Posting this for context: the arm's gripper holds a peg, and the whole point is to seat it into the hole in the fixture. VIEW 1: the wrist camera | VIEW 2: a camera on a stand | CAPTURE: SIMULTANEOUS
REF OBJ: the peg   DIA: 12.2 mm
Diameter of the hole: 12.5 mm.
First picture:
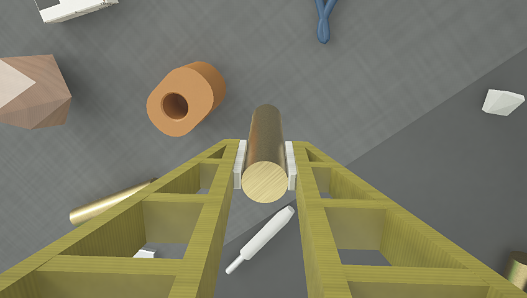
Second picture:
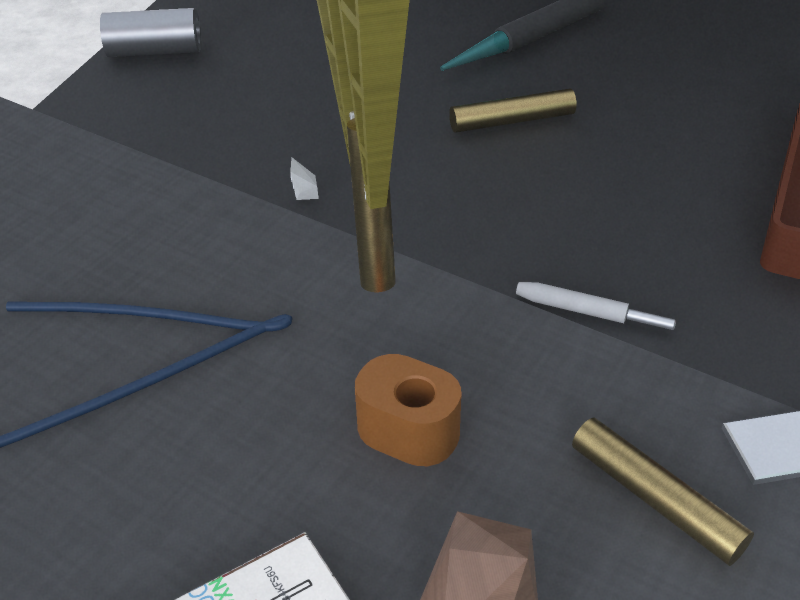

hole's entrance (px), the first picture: (174, 106)
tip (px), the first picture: (266, 118)
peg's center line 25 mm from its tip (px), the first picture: (266, 138)
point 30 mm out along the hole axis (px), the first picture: (143, 125)
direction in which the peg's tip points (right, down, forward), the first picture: [0.02, -0.36, 0.93]
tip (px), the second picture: (378, 282)
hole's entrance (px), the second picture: (415, 391)
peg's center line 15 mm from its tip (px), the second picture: (375, 245)
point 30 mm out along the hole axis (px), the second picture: (414, 323)
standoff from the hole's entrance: 9.1 mm
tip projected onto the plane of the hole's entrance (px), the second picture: (378, 301)
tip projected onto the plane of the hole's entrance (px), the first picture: (269, 112)
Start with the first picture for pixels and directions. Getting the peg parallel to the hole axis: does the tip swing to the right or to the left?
right
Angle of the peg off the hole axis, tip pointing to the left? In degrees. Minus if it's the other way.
9
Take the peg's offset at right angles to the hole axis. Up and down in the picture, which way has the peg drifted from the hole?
Down
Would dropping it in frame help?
No
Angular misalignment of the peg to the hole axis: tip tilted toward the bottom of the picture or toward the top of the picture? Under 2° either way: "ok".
ok
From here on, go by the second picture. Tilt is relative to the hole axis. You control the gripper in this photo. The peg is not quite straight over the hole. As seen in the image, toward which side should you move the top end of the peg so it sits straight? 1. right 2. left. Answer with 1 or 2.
1
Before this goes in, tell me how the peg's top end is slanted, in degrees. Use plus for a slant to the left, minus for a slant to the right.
+2°
